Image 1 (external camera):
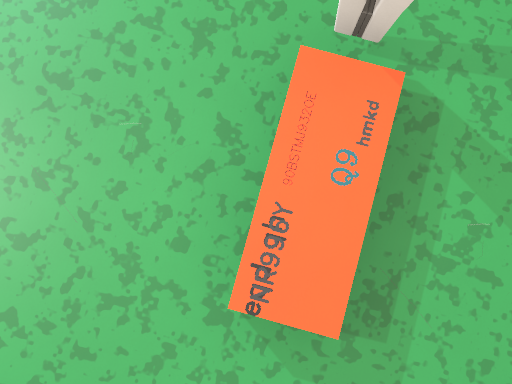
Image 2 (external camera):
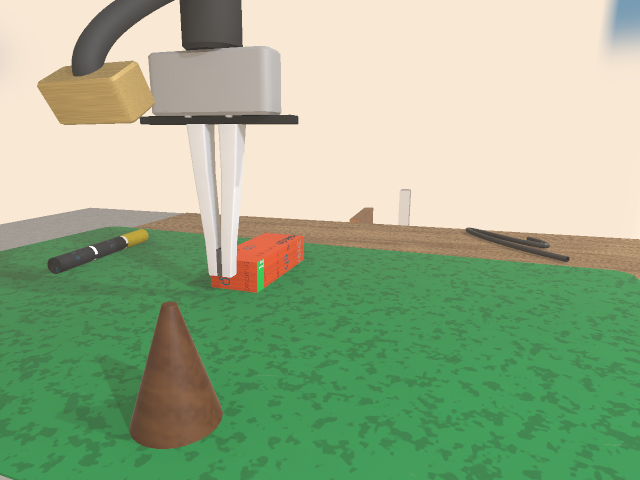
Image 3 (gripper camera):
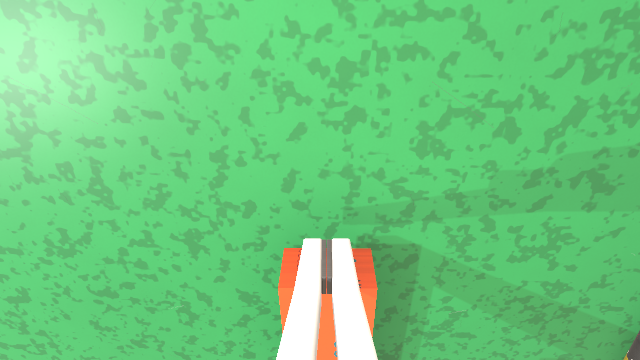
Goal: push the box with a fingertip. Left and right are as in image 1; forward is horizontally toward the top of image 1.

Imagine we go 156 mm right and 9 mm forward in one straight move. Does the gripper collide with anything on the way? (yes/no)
no
